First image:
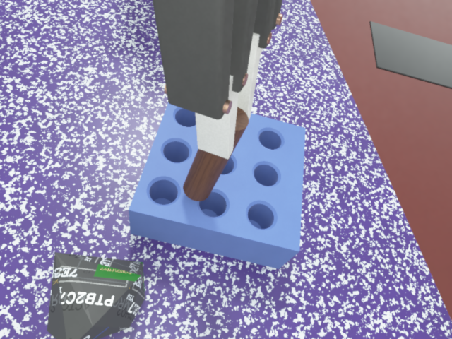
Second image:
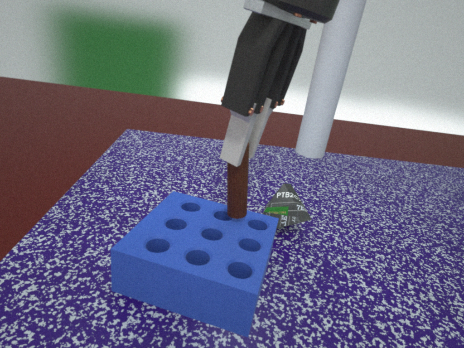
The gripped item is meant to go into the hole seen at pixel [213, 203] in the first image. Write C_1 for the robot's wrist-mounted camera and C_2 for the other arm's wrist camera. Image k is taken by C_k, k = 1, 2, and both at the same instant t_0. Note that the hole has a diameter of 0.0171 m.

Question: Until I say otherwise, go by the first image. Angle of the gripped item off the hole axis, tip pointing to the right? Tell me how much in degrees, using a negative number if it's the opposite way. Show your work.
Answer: Tip at (196, 188)
30 mm back along its center line: (211, 159)
If it were straight, that would be at (204, 162)
The difference has a component of 5.4 px to the right
At about 1.89 px/mm, that's 5.4 / 1.89 = 2.9 mm
Its top leans asin(2.9 / 30) = 6° that way, so its tip points to the left
Answer: -6
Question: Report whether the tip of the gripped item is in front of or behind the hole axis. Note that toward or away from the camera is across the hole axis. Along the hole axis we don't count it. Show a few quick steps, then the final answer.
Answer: The first image: tip at (196, 188), hole at (213, 203)
The second image: tip at (236, 213), hole at (223, 214)
Let g be the gap along the axis, d the offset away from the first image's camera, and s the offset to the right in the first image
s ≈ -12.2 mm
In the first image it looks 4.2 mm out along the axis: 0.47 g + 0.88 d + 0.06 s = 4.2
In the second image it looks 2.8 mm out along the axis: 0.86 g - 0.49 d + 0.15 s = 2.8
Solving: g = 6.6 mm, d = 2.1 mm
Answer: behind
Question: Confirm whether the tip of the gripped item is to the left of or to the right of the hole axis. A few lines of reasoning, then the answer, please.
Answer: Tip at (196, 188), hole at (213, 203)
Gap along the axis ≈ 6.6 mm
Pushed straight in, it lands at (195, 194)
Its miss has a component of 19.9 px to the left
Scale that way ≈ 1.63 px/mm
Offset = 19.9 / 1.63 = 12.2 mm
Answer: left
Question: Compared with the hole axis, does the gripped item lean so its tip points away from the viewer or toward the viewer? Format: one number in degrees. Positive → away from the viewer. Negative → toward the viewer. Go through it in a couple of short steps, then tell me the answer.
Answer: Tip at (196, 188)
30 mm back along its center line: (211, 159)
If it were straight, that would be at (204, 162)
The difference has a component of 4.9 px away from the viewer
At about 1.57 px/mm, that's 4.9 / 1.57 = 3.1 mm
Its top leans asin(3.1 / 30) = 6° that way, so its tip points toward the viewer
Answer: -6
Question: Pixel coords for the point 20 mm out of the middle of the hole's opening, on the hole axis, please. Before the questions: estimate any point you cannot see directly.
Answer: (219, 187)
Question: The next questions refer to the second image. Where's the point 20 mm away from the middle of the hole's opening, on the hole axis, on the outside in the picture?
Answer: (226, 194)
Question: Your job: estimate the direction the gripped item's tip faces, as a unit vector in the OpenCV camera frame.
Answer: [-0.01, 0.89, 0.46]
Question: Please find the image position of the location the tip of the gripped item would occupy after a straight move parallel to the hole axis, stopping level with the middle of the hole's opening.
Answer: (235, 219)
